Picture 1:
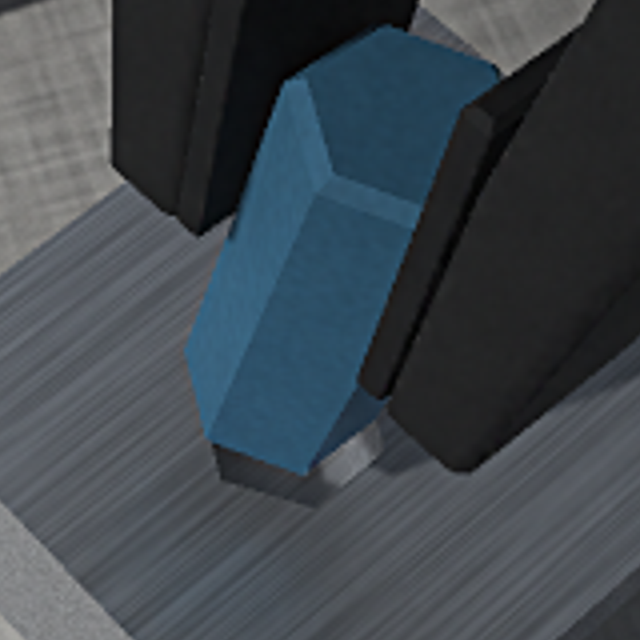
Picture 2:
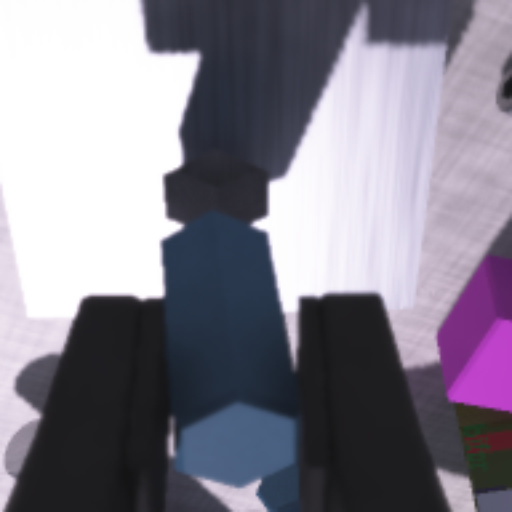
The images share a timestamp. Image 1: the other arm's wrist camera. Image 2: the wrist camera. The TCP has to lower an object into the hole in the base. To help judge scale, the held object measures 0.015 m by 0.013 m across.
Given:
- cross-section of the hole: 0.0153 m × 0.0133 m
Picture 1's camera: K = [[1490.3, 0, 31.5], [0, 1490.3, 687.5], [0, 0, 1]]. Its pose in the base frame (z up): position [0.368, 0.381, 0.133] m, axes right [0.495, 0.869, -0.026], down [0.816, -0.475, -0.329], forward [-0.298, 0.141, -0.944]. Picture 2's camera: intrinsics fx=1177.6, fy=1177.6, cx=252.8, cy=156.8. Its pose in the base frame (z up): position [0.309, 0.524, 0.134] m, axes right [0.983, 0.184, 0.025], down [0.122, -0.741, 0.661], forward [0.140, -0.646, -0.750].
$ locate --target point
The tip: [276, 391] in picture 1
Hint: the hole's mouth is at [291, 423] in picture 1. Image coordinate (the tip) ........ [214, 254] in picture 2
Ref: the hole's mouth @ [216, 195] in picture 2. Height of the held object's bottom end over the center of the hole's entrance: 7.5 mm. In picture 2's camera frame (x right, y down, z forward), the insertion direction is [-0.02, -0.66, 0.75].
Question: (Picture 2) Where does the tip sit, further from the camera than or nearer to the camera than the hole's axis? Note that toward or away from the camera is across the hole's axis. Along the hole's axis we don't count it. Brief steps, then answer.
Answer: Picture 2: tip at [214, 254], hole at [216, 195]
Picture 1: tip at [276, 391], hole at [291, 423]
Let g be the gap along the axis, d the offset away from picture 2's camera, and s the offset to the right in picture 2
s ≈ -0.3 mm
In picture 2 it looks 7.1 mm out along the axis: 0.69 g + 0.73 d = 7.1
In picture 1 it looks 2.0 mm out along the axis: 0.5 g - 0.72 d - 0.48 s = 2.0
Solving: g = 7.5 mm, d = 2.6 mm
So: further

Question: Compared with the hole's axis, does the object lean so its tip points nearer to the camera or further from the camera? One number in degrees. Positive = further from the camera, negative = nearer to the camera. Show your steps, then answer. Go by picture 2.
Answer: If it were straight, the object would be seen about 46° from end-on
It's seen about 41° from end-on
Its rear end leans 46 - 41 = 5° nearer to the camera, so its tip points further from the camera
So: 5

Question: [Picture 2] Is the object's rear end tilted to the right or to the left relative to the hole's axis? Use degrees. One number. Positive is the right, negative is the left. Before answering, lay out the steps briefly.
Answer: Tip at [214, 254]
20 mm back along its center line: [229, 375]
If it were straight, that would be at [213, 388]
The difference has a component of 15.7 px to the right
At about 9.3 px/mm, that's 15.7 / 9.3 = 1.7 mm
Its rear end leans asin(1.7 / 20) = 5° that way, so its tip points to the left
So: 5
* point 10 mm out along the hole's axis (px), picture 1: [310, 355]
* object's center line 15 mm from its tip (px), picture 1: [335, 273]
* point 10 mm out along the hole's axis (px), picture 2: [216, 254]
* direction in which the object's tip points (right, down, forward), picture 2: [-0.11, -0.58, 0.81]
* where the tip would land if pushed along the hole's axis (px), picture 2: [214, 211]
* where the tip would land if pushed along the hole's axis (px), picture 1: [264, 440]

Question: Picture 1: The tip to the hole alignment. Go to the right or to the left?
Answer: right
